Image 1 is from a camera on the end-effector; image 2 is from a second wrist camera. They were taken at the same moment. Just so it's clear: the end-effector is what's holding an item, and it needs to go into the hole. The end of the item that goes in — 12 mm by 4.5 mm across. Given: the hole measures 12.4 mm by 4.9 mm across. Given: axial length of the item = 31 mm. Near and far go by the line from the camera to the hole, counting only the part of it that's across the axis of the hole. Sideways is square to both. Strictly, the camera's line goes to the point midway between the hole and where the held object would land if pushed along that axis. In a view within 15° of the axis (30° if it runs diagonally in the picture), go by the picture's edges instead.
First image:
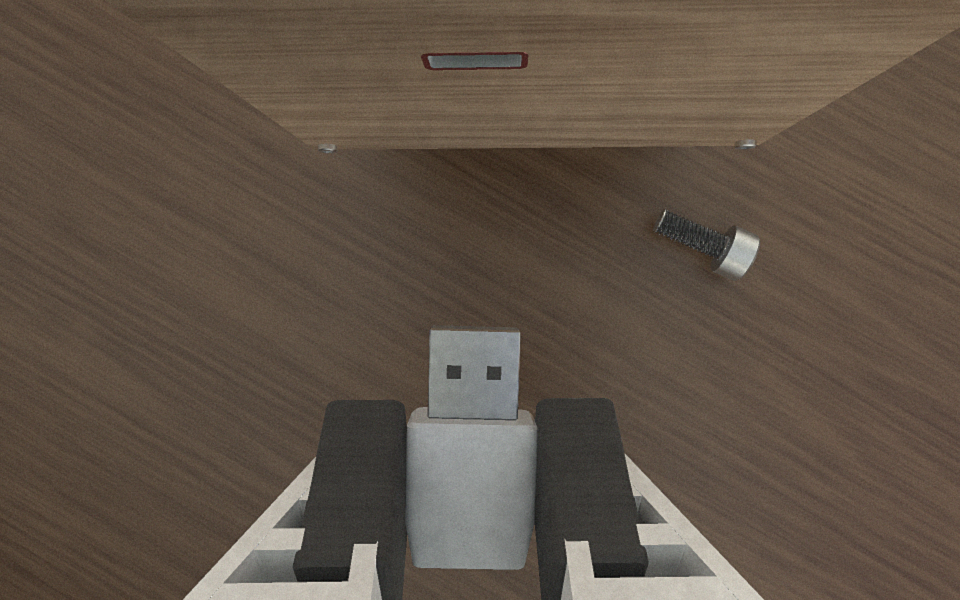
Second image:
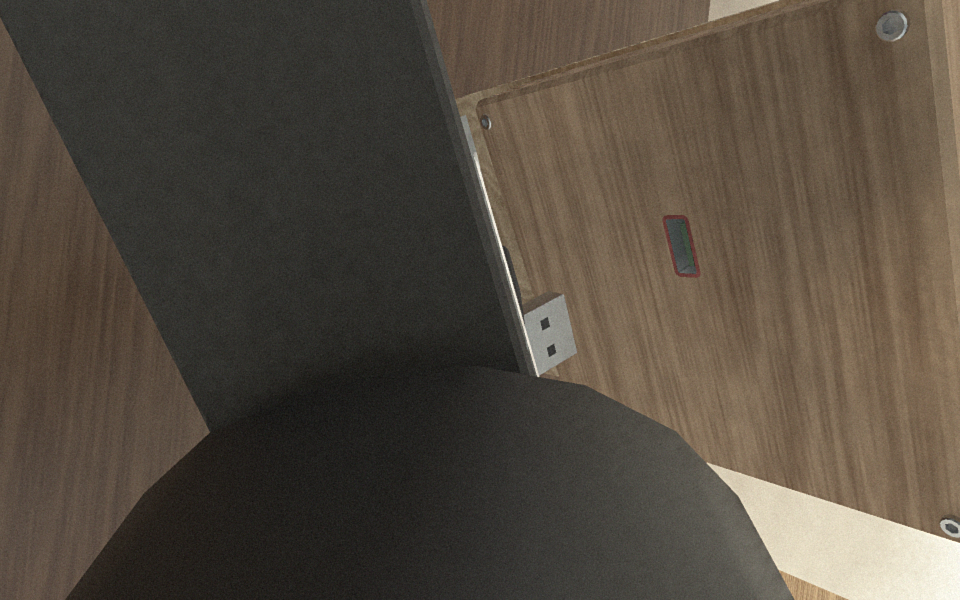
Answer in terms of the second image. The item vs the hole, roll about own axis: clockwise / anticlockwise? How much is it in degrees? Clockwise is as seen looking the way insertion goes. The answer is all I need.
4 deg clockwise

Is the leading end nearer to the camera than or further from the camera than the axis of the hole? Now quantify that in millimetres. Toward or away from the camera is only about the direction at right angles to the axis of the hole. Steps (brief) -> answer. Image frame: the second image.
The second image: leading end at (563, 321), hole at (681, 246)
The first image: leading end at (475, 327), hole at (475, 61)
Let g be the gap along the axis, d the offset away from the second image's camera, and s the offset downward in the second image
s ≈ -0.1 mm
In the second image it looks 24.7 mm out along the axis: 0.69 g + 0.73 d = 24.7
In the first image it looks 33.9 mm out along the axis: 0.95 g + 0.28 d - 0.16 s = 33.9
Solving: g = 35.6 mm, d = 0.2 mm
So: 0.2 mm further

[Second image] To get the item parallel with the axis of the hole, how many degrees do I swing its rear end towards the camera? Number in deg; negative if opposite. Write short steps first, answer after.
If it were straight, the item would be seen about 55° from end-on
It's seen about 56° from end-on
Its rear end leans 56 - 55 = 1° further from the camera, so its leading end points nearer to the camera
So: 1

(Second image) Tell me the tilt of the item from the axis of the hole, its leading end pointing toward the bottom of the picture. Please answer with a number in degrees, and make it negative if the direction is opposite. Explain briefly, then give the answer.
Leading end at (563, 321)
10 mm back along its center line: (522, 344)
If it were straight, that would be at (524, 346)
The difference has a component of 2.7 px toward the top of the picture
At about 5.71 px/mm, that's 2.7 / 5.71 = 0.5 mm
Its rear end leans asin(0.5 / 10) = 3° that way, so its leading end points toward the bottom of the picture
So: 3
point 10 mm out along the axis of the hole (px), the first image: (475, 135)
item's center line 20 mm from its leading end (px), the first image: (470, 474)
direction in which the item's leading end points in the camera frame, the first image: [0.03, -1.00, -0.05]
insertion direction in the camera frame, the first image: [0.00, -1.00, 0.00]
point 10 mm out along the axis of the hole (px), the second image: (651, 265)
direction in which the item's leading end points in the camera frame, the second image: [0.79, -0.39, 0.48]
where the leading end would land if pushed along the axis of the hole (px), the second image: (680, 246)
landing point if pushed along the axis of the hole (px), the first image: (474, 61)

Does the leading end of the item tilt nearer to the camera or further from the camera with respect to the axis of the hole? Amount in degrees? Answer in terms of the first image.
3 deg nearer
